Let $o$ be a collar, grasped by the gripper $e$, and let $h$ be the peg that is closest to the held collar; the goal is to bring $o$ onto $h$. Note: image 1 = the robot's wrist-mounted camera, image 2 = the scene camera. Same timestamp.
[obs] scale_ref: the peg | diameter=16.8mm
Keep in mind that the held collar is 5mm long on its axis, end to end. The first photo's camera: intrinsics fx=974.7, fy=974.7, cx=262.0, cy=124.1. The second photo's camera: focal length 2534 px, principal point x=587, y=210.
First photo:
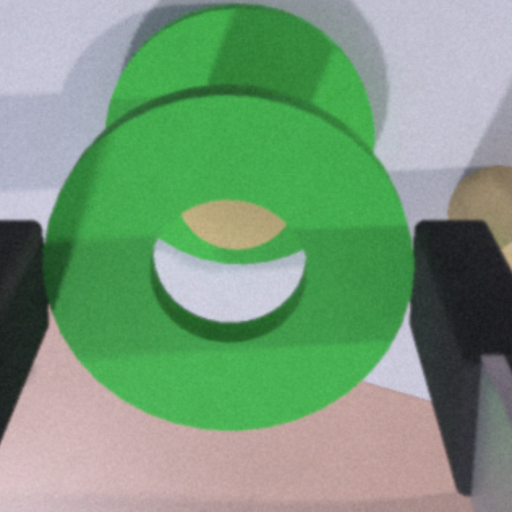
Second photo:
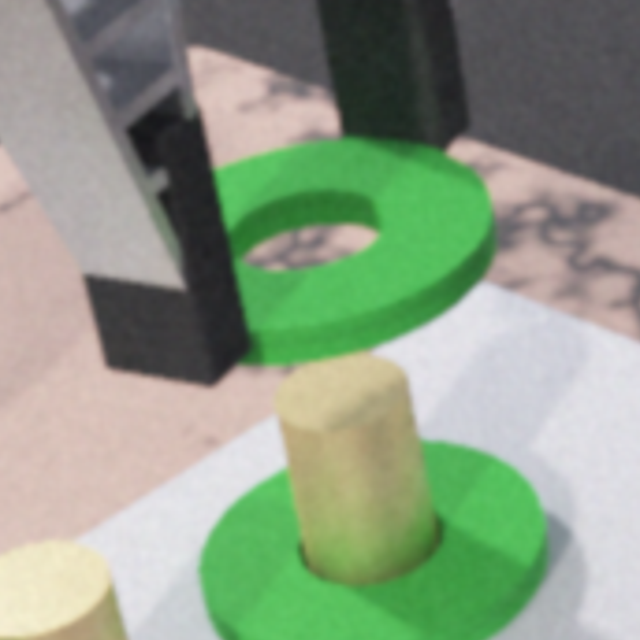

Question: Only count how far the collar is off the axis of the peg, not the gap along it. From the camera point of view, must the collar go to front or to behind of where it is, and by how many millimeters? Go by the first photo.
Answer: To front, 0.7 mm
